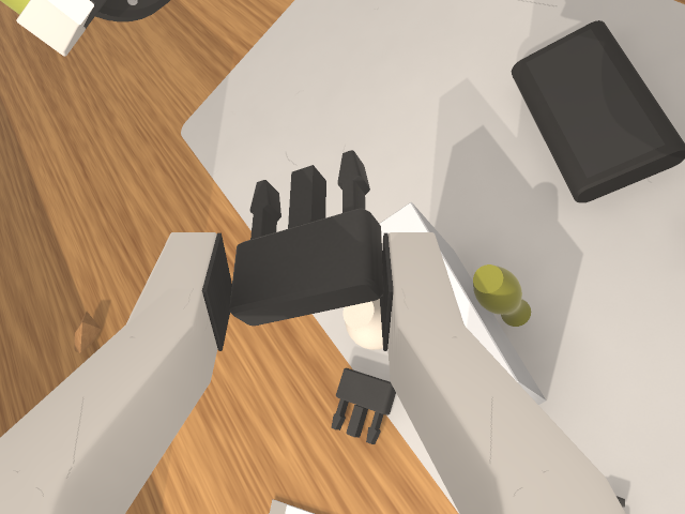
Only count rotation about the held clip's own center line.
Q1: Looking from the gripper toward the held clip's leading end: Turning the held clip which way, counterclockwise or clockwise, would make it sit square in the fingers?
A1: clockwise
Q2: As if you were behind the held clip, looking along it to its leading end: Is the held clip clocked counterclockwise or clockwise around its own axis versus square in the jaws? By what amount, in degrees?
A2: 26° counterclockwise
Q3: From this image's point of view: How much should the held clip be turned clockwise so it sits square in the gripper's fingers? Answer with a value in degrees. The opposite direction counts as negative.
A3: +26
